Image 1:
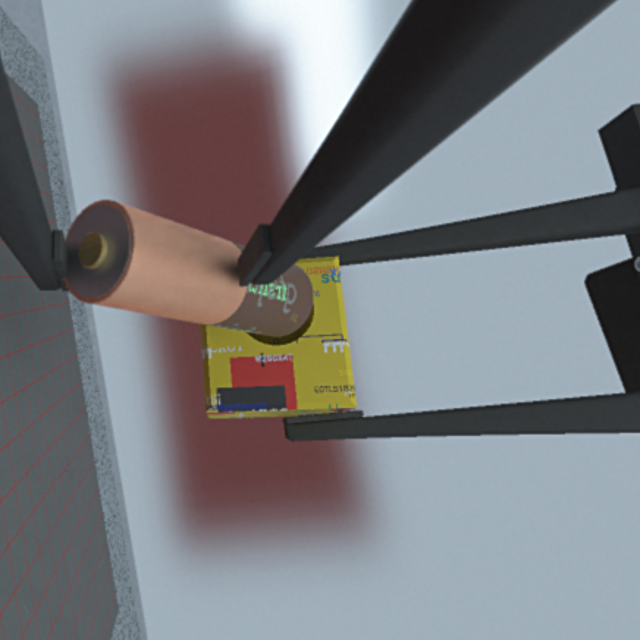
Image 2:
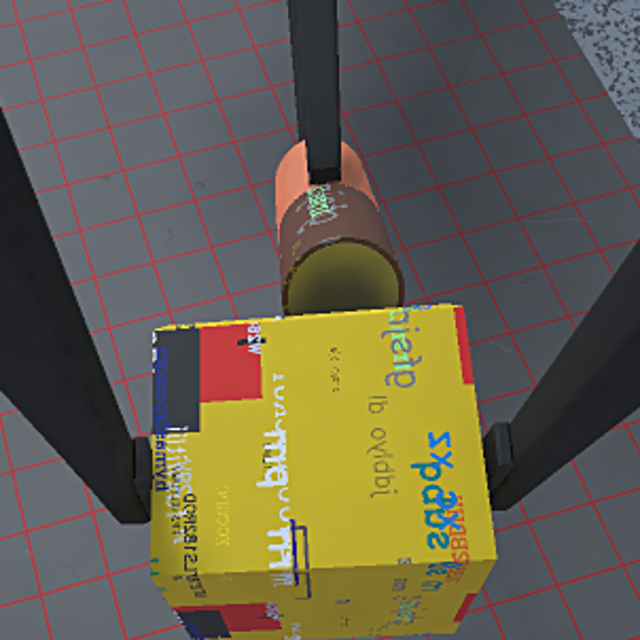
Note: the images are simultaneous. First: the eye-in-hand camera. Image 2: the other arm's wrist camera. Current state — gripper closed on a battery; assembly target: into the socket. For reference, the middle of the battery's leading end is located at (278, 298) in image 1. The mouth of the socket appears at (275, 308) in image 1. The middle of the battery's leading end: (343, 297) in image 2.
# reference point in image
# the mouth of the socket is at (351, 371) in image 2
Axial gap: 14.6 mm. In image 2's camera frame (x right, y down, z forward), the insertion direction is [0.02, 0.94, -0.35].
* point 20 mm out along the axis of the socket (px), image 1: (280, 292)
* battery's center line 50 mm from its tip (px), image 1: (160, 268)
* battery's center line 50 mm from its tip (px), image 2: (324, 209)
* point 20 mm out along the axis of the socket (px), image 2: (343, 270)
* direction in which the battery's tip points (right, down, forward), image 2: [-0.03, 0.58, -0.82]
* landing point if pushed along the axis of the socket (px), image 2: (348, 372)
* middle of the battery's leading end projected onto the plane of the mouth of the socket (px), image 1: (274, 310)

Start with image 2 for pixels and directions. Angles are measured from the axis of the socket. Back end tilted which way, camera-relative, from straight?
Away from the camera.

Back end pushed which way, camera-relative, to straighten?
Toward the camera.
